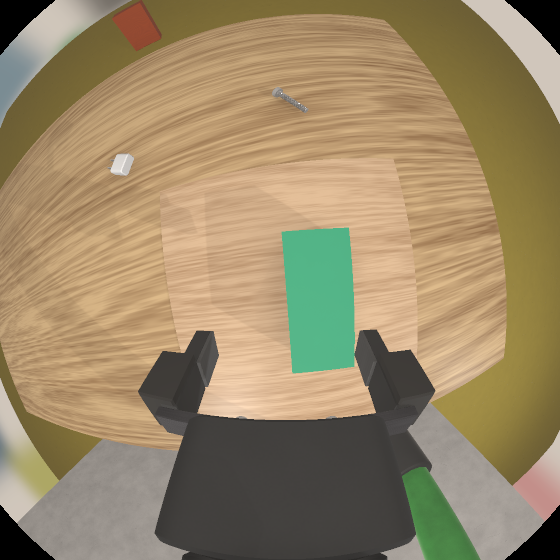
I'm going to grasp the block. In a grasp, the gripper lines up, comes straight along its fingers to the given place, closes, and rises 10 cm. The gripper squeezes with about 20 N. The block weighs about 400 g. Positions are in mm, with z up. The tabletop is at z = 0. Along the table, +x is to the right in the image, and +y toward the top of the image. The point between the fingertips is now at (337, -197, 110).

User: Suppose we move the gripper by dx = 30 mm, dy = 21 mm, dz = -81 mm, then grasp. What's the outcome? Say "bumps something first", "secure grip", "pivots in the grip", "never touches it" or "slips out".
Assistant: secure grip

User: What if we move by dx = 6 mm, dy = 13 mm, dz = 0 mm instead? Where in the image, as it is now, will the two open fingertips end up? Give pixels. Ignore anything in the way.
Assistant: (223, 325) and (366, 323)

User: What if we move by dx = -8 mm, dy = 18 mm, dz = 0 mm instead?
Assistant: (203, 316) and (347, 315)
